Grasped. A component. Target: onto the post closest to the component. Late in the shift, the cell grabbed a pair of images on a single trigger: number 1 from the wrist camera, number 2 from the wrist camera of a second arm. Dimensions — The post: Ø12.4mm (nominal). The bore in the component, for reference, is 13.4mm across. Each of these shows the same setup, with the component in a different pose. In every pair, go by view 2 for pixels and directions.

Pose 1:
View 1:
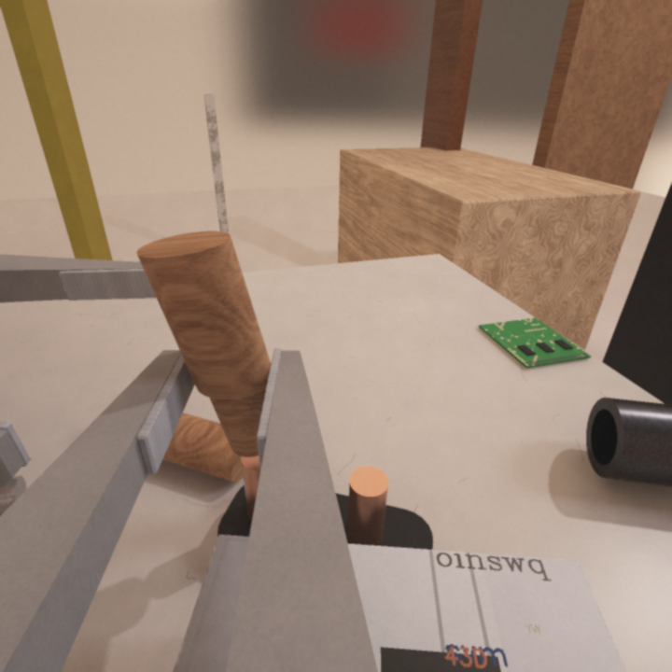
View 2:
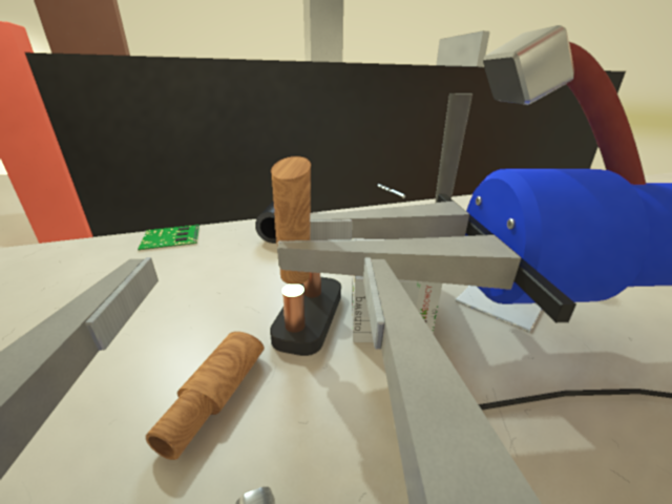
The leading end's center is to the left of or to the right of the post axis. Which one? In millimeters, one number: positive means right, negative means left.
1.8
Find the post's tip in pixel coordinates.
(292, 290)

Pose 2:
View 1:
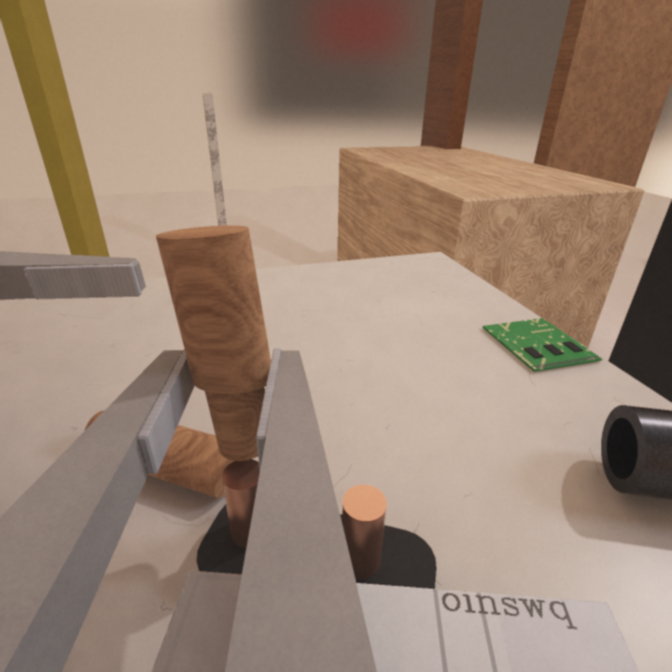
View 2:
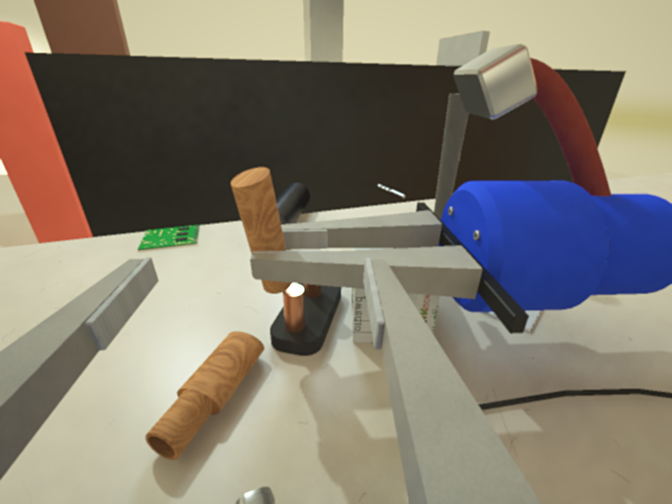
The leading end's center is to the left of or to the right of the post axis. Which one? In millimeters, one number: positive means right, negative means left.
-8.4
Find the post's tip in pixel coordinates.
(292, 290)

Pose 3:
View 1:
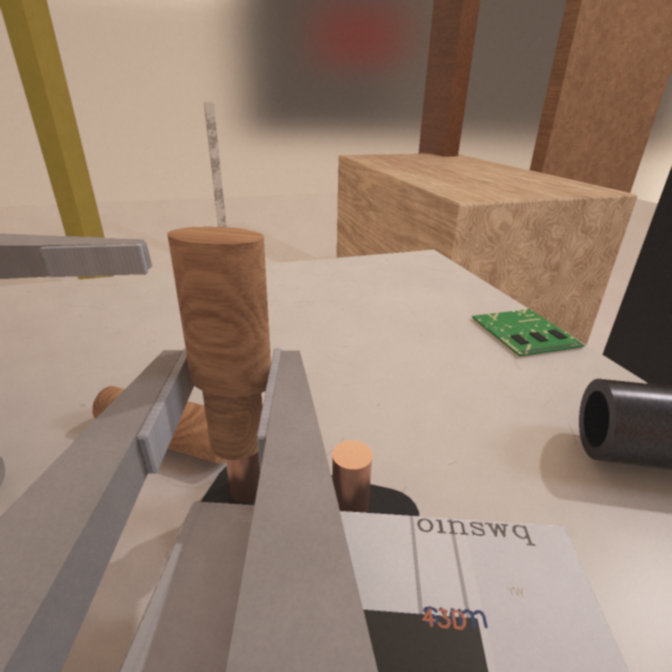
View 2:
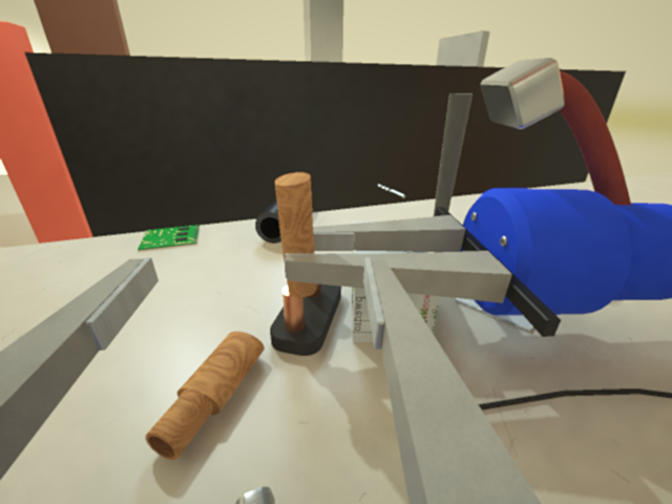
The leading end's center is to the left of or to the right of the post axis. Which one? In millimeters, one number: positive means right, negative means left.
5.5
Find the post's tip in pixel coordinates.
(292, 290)
